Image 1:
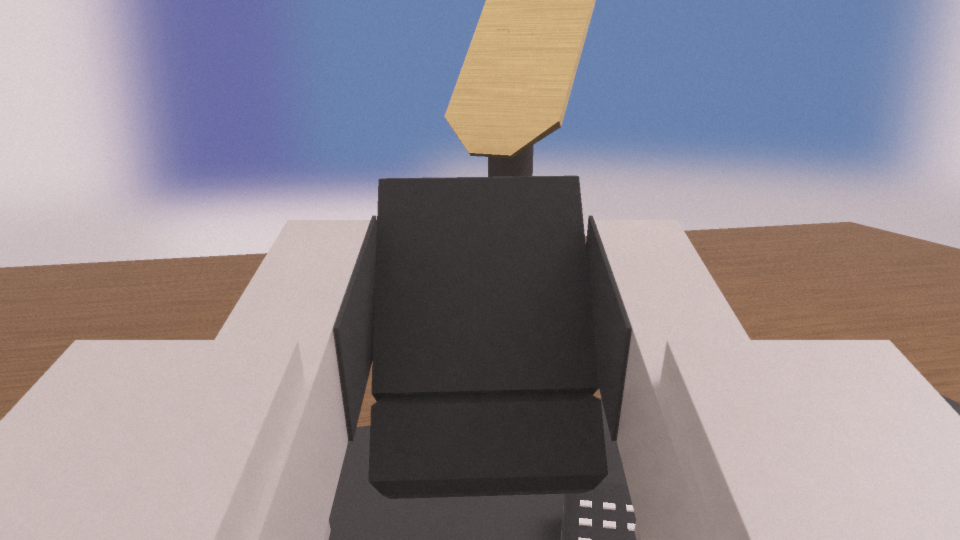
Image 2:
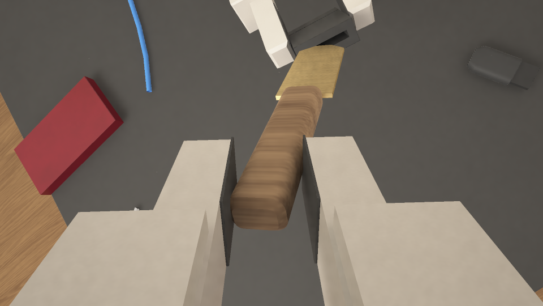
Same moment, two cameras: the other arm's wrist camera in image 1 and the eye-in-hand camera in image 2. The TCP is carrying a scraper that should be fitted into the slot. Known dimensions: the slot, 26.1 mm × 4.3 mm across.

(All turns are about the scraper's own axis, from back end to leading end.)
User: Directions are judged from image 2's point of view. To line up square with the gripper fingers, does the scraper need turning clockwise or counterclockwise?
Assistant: clockwise

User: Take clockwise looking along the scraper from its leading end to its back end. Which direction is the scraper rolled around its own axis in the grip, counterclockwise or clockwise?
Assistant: clockwise

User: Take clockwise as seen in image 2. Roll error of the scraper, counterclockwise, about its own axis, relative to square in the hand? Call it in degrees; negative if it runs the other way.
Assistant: 9
